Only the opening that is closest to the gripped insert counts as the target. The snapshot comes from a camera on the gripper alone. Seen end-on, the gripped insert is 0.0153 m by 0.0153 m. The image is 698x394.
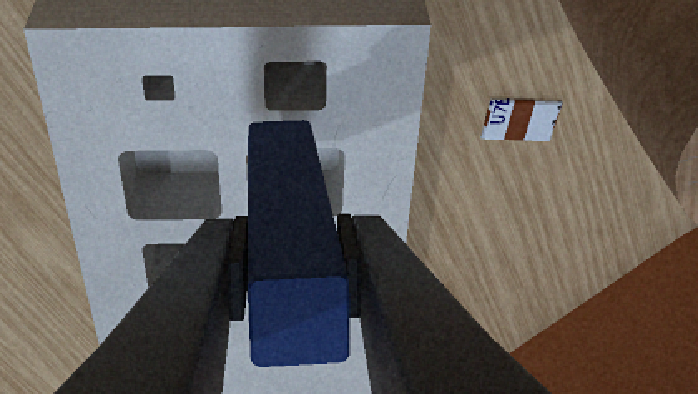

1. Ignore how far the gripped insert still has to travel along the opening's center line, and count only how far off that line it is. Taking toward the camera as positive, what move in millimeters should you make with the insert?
9 mm

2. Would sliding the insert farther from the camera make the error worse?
Yes

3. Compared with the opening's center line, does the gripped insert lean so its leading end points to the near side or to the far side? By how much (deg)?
far side, 23.5°

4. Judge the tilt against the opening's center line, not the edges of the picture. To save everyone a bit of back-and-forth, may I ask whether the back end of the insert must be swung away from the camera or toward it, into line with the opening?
Away

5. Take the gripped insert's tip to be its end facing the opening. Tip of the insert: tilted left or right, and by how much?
Left by 2.2°

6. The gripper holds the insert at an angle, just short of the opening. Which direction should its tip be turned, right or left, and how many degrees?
Right, 2.2 degrees

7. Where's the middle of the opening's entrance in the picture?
[295, 86]

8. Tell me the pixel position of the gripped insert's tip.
[280, 150]

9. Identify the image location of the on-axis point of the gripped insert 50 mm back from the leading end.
[290, 235]

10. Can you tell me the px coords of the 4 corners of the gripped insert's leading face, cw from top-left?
[249, 123], [309, 121], [310, 177], [252, 179]

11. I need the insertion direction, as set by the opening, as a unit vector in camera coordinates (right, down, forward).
[-0.03, -0.62, 0.79]

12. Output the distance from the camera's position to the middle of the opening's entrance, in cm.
21.3 cm

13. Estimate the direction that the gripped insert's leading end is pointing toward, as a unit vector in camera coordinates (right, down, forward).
[-0.07, -0.25, 0.97]

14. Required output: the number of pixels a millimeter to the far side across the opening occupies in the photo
3.2

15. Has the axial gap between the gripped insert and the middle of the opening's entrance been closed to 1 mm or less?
no

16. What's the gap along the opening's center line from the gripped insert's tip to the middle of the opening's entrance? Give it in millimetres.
14 mm

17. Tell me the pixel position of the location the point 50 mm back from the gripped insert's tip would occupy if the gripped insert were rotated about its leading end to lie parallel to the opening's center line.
[281, 320]

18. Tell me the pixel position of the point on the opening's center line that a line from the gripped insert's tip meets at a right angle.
[296, 122]
